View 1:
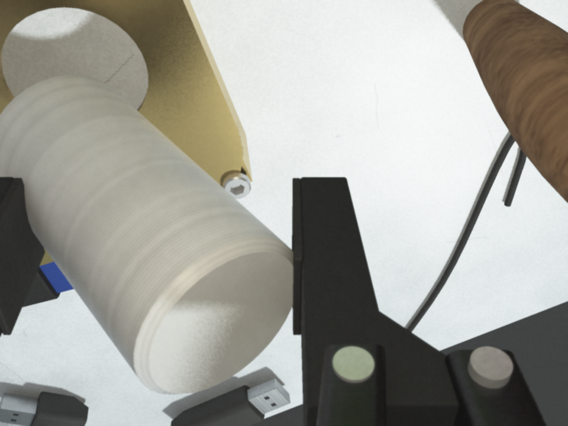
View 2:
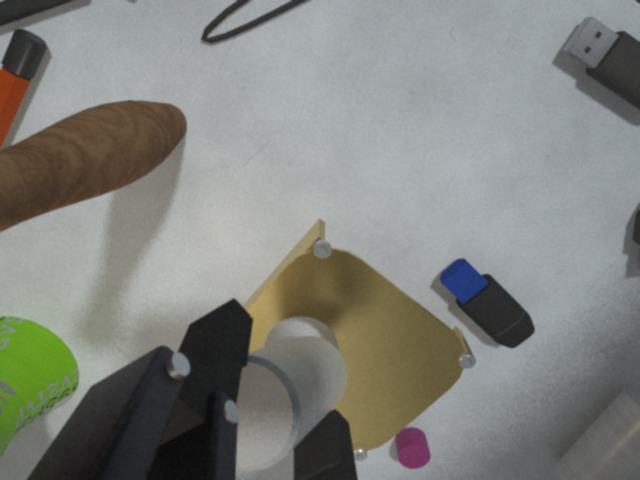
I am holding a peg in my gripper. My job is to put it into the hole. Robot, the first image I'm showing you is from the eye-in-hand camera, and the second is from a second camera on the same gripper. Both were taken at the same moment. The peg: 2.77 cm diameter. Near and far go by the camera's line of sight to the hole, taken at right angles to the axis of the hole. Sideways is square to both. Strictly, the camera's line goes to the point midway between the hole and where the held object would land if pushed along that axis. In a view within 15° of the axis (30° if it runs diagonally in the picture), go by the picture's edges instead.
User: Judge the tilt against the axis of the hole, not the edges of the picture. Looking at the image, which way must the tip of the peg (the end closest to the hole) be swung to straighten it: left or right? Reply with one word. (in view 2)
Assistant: left
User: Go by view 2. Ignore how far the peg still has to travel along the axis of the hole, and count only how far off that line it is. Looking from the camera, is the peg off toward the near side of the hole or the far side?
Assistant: Near side
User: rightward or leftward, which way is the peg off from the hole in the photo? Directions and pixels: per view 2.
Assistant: rightward
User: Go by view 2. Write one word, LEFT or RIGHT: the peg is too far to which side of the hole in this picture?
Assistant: RIGHT
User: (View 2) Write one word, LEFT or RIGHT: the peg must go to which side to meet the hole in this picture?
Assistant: LEFT
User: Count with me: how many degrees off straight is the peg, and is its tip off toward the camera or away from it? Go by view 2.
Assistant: 27 degrees, away from the camera.
